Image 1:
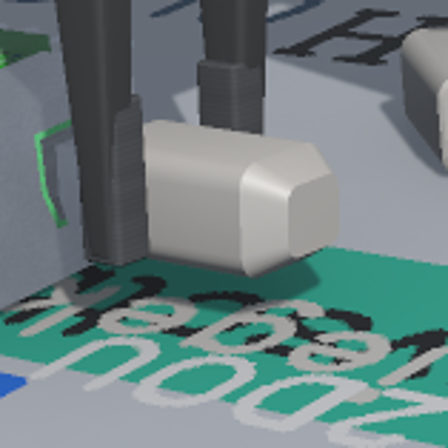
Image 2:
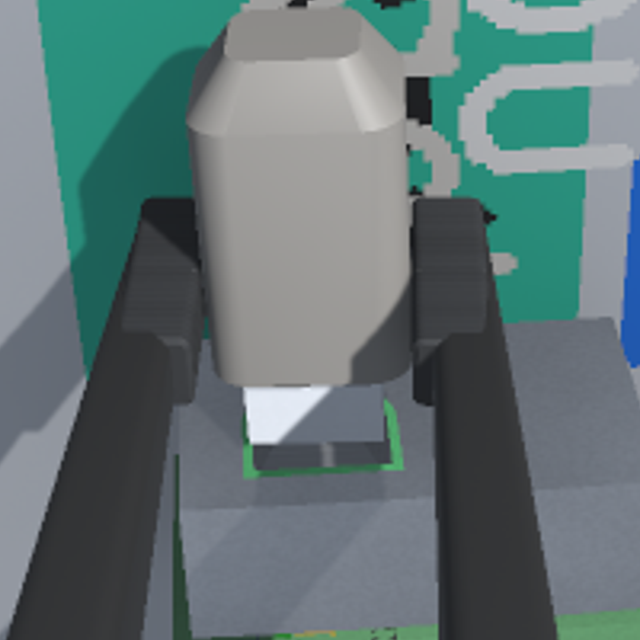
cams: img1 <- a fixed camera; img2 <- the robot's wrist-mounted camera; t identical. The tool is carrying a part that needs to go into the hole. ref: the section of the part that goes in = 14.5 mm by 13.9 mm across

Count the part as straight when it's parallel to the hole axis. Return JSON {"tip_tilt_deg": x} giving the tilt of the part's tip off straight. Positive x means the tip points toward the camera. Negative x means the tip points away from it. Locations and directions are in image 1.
{"tip_tilt_deg": 2}

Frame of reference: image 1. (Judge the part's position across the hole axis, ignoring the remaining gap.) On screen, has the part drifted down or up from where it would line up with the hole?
Down

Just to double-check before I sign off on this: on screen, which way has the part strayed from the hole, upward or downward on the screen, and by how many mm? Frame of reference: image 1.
Downward, 1.1 mm

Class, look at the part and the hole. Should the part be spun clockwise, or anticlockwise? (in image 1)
anticlockwise

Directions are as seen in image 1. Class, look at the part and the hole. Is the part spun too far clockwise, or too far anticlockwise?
clockwise
